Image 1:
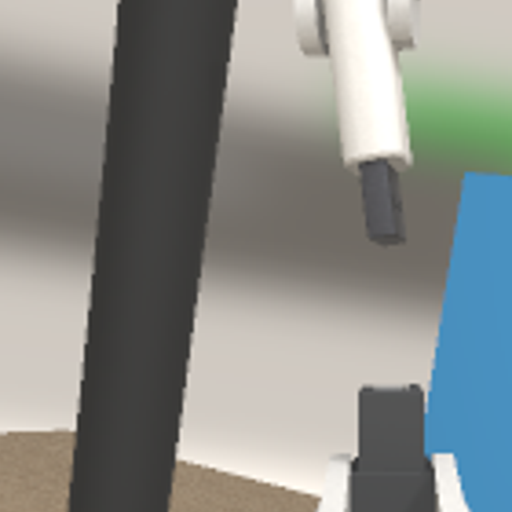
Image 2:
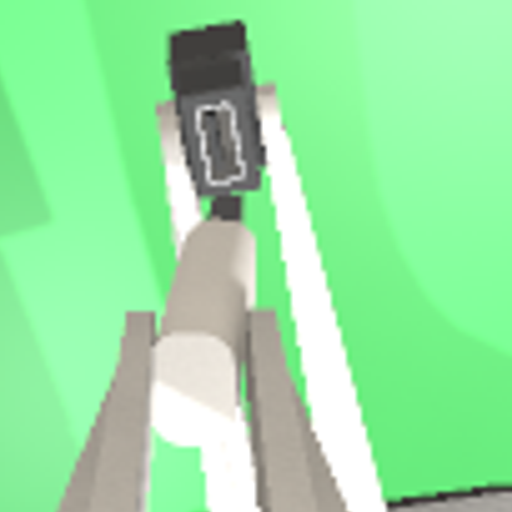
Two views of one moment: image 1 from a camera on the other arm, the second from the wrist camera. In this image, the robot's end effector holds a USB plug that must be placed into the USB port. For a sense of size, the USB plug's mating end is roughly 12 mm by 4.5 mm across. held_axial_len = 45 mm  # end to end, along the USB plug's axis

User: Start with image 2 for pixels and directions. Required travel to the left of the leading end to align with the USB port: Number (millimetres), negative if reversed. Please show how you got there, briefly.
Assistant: Leading end at [228, 233], USB port at [220, 144]
Gap along the axis ≈ 24.1 mm
Pushed straight in, it lands at [224, 171]
Its miss has a component of 2.1 px to the right
Scale that way ≈ 6.23 px/mm
Offset = 2.1 / 6.23 = 0.3 mm
Final answer: 0.3
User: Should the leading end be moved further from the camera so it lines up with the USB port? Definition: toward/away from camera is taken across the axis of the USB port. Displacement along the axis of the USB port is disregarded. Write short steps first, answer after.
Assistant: Image 2: leading end at [228, 233], USB port at [220, 144]
Image 1: leading end at [388, 241], USB port at [390, 387]
Let g be the gap along the axis, d the offset away from image 2's camera, and s the offset to the right in image 2
s ≈ 0.3 mm
In image 2 it looks 13.0 mm out along the axis: 0.36 g + 0.93 d = 13.0
In image 1 it looks 23.8 mm out along the axis: 1.0 g - 0.05 d - 0.01 s = 23.8
Solving: g = 24.0 mm, d = 4.7 mm
Final answer: No
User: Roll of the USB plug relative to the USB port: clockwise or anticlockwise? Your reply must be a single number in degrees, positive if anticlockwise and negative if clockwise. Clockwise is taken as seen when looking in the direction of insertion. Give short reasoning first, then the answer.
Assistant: Across its leading end, its midline runs from [213, 233] to [244, 234]
Matched to the USB port, that would run from [213, 235] to [243, 231]
So it's rolled about 10° clockwise
Final answer: -10
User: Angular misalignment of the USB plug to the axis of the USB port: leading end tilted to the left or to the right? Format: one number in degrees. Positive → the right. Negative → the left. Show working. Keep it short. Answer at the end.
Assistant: Leading end at [228, 233]
30 mm back along its center line: [206, 329]
If it were straight, that would be at [235, 333]
The difference has a component of 28.4 px to the left
At about 7.94 px/mm, that's 28.4 / 7.94 = 3.6 mm
Its tail end leans asin(3.6 / 30) = 7° that way, so its leading end points to the right
Final answer: 7
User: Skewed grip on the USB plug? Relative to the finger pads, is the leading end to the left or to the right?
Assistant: Right
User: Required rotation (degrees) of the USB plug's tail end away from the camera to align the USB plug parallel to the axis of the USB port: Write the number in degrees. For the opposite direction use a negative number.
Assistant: 2
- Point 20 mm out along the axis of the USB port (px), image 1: [389, 268]
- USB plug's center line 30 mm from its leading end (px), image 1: [364, 54]
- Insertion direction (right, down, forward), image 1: [0.01, 0.99, 0.10]
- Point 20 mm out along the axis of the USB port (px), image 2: [223, 193]
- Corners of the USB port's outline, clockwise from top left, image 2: [198, 111], [228, 105], [241, 176], [211, 182]
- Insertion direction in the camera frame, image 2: [0.03, -0.43, 0.90]
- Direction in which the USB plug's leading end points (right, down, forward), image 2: [0.15, -0.42, 0.90]
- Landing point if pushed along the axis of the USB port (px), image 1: [389, 389]
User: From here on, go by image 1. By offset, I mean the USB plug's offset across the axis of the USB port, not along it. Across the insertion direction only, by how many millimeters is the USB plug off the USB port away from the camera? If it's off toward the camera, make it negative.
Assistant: -4.7 mm
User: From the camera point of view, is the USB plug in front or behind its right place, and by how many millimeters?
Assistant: In front, 4.7 mm
